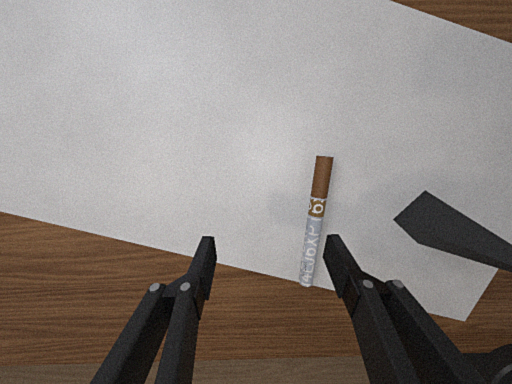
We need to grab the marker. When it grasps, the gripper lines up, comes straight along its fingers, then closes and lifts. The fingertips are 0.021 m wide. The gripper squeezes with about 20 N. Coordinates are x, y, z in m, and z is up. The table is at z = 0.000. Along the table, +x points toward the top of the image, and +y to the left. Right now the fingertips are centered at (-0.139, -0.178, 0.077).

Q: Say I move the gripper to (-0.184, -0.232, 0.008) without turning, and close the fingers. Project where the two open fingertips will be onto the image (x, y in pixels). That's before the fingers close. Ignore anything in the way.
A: (279, 252) and (349, 251)

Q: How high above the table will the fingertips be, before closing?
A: 0.008 m

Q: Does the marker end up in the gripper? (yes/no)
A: yes

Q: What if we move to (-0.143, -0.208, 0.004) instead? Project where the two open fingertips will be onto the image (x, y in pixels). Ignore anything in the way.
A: (257, 216) and (329, 215)

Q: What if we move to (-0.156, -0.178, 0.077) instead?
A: (217, 269) and (322, 267)

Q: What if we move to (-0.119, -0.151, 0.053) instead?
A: (186, 209) and (282, 208)

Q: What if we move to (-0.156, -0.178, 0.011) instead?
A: (228, 229) and (301, 228)

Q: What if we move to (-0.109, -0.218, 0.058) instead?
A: (271, 199) and (372, 198)

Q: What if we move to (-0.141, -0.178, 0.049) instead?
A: (222, 232) and (313, 231)

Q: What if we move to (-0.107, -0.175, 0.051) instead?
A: (216, 194) and (313, 192)

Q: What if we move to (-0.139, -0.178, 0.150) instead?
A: (177, 352) and (392, 348)
